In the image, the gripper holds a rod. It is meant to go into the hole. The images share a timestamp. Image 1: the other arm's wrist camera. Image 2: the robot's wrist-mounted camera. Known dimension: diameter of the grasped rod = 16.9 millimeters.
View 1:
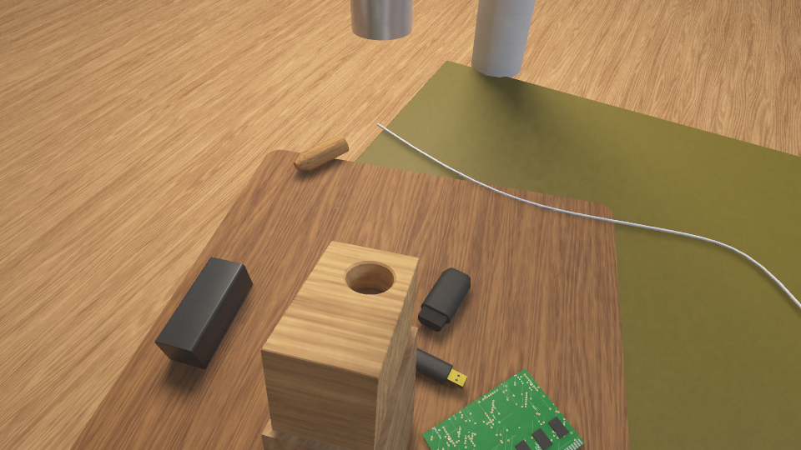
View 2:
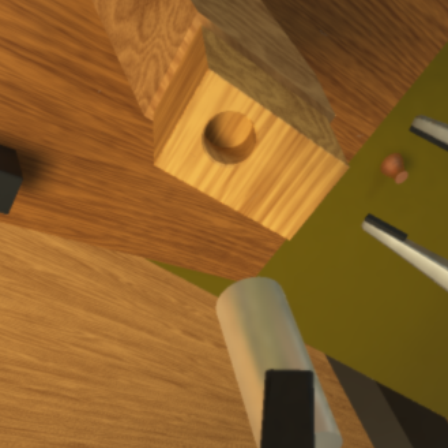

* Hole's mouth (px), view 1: (369, 276)
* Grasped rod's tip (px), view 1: (382, 28)
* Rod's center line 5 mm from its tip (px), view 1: (381, 10)
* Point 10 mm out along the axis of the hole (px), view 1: (370, 255)
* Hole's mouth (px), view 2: (230, 140)
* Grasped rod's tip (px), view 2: (250, 302)
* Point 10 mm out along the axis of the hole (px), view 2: (233, 154)
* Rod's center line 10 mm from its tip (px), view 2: (261, 334)
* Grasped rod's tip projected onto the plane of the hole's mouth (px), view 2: (220, 135)
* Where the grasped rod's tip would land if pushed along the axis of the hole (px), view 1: (371, 270)

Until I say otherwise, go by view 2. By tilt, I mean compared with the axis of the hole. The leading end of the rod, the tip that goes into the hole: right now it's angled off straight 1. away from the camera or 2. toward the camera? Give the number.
2

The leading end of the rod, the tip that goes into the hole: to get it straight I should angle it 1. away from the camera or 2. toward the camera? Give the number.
1

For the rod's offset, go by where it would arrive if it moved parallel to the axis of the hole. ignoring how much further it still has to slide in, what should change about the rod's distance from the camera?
make it farther

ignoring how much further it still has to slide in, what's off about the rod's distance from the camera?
it's too close

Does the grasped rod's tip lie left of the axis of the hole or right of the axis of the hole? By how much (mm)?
3 mm left

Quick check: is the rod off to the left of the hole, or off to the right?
It's off to the left.
